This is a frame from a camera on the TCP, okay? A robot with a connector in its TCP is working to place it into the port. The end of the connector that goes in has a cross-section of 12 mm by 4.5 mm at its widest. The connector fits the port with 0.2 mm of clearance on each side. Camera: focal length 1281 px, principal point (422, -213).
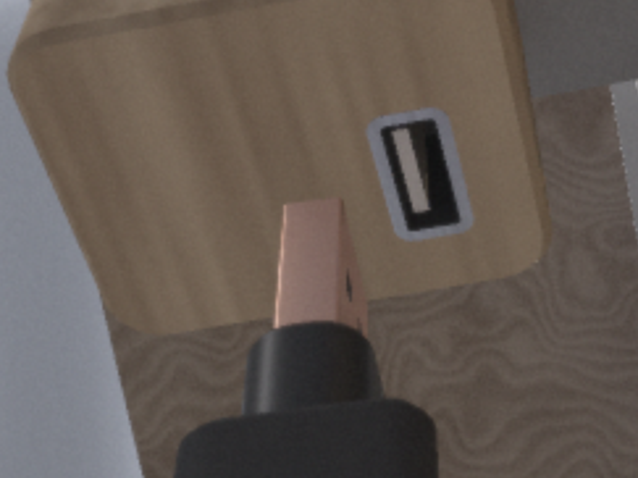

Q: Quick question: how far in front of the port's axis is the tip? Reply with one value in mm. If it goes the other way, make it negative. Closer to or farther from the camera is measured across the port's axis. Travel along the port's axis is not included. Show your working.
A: Tip at (326, 255), port at (421, 176)
Gap along the axis ≈ 12.4 mm
Pushed straight in, it lands at (331, 143)
Its miss has a component of 33.3 px toward the viewer
Scale that way ≈ 8.84 px/mm
Offset = 33.3 / 8.84 = 3.8 mm
Final answer: 3.8
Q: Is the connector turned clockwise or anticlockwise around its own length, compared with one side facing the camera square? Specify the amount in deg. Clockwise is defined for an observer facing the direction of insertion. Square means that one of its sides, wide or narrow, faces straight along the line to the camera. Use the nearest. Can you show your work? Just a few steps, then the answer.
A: Across its tip, its midline runs from (298, 259) to (355, 251)
Square to the camera, that would run from (297, 255) to (356, 256)
So it's rolled about 12° anticlockwise
Final answer: 12° anticlockwise
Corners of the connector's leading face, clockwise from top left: (283, 202), (342, 194), (368, 306), (312, 313)
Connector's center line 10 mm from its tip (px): (322, 366)
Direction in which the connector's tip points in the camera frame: [-0.04, -0.45, 0.89]
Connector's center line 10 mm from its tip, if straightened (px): (321, 366)
